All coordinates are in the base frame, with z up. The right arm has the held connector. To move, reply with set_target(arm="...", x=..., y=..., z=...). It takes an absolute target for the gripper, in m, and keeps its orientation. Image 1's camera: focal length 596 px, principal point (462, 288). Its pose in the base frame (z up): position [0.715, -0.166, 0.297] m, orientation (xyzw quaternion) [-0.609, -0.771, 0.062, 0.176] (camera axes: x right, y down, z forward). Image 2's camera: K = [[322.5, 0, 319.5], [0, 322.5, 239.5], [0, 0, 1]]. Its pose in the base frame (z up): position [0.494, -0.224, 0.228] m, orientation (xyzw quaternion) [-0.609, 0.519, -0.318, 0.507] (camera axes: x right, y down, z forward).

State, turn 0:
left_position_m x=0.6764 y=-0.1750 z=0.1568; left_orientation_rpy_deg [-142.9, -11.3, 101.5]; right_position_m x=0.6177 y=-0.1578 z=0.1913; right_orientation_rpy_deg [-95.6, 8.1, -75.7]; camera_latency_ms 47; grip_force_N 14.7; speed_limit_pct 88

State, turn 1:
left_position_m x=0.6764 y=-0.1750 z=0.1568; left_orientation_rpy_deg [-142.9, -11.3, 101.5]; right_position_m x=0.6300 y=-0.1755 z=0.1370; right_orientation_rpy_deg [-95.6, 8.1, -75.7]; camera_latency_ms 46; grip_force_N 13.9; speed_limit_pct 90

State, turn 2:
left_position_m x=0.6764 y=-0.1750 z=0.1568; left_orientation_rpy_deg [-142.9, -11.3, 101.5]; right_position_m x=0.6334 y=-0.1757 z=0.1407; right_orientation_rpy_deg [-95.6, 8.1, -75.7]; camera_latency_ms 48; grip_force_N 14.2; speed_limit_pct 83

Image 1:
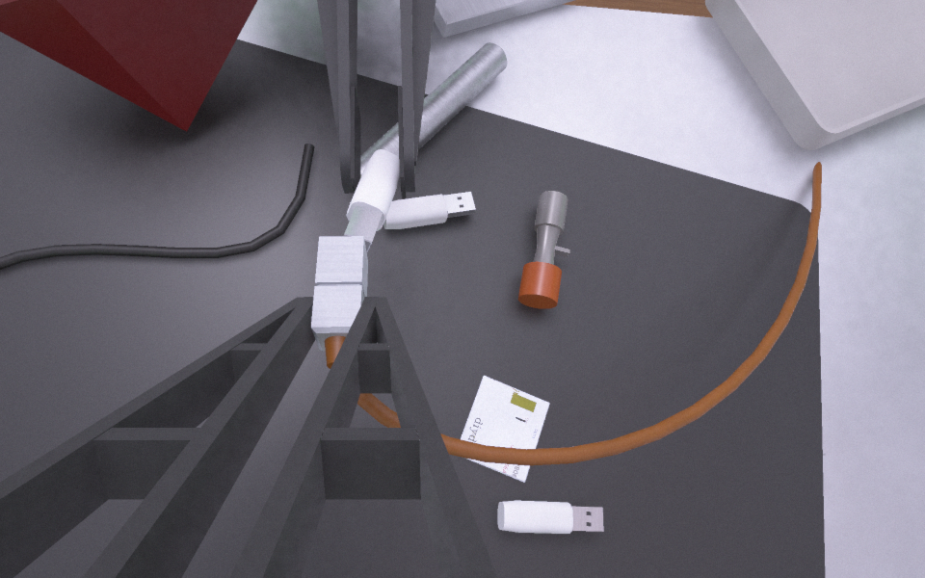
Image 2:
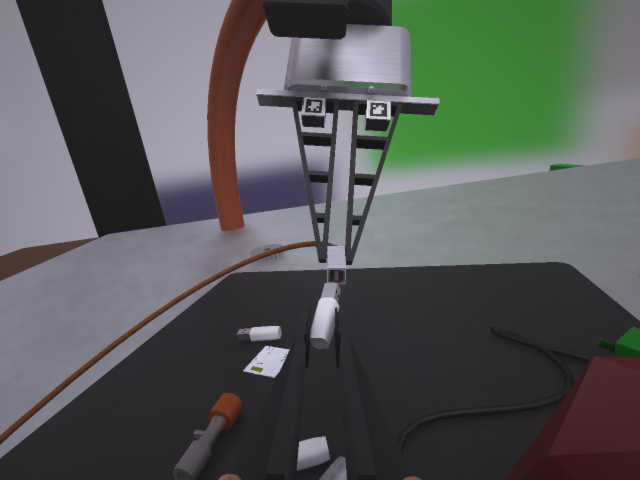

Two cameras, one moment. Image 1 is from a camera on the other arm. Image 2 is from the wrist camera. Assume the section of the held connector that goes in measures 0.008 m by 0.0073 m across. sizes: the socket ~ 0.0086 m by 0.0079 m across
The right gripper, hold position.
set_target(arm="right", x=0.6334, y=-0.1757, z=0.1407)

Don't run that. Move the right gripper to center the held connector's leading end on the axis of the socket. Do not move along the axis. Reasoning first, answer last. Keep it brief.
Now at x=0.6334 y=-0.1757 z=0.1407
Move by x=-0.0004 y=-0.0026 z=0.0042
x: 0.6334 - 0.0004 = 0.6330
y: -0.1757 - 0.0026 = -0.1783
z: 0.1407 + 0.0042 = 0.1449
Answer: set_target(arm="right", x=0.6330, y=-0.1783, z=0.1449)

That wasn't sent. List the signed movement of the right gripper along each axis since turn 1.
x=0.0034 y=-0.0002 z=0.0037
